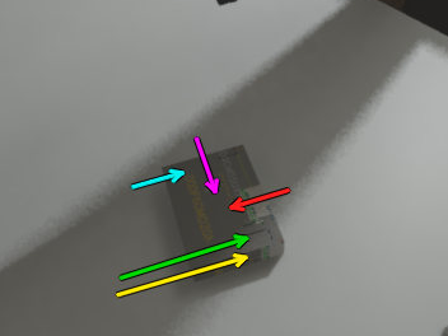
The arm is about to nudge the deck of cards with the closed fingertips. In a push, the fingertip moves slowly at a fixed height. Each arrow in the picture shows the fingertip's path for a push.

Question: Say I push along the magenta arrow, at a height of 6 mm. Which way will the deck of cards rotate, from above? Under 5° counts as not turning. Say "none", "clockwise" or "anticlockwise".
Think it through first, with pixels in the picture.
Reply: The push goes from (196, 138) to (215, 191).
In the picture, it goes mostly down.
The center of mass is at (220, 208).
The push's line passes through the center of mass.
Pushing down, through the center of mass, slides it with almost no turn.
Answer: none
